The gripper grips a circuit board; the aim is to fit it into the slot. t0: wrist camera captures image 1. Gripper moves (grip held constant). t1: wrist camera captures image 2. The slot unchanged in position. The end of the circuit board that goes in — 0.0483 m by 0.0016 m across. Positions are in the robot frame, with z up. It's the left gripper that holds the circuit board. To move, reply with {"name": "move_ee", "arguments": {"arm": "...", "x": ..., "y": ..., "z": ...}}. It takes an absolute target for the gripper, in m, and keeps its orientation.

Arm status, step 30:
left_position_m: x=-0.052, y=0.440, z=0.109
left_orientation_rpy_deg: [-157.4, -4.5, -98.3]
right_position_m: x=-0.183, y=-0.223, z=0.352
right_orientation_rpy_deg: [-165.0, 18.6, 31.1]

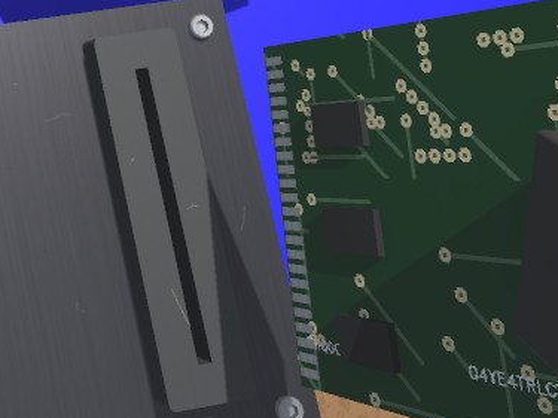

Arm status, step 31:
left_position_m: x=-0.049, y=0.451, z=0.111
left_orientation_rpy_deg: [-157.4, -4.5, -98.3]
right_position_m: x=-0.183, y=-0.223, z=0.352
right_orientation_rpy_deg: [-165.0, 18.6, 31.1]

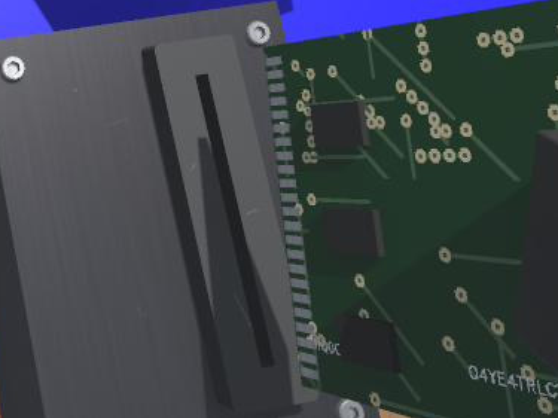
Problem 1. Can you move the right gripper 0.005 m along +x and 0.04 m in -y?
{"name": "move_ee", "arguments": {"arm": "right", "x": -0.178, "y": -0.263, "z": 0.352}}
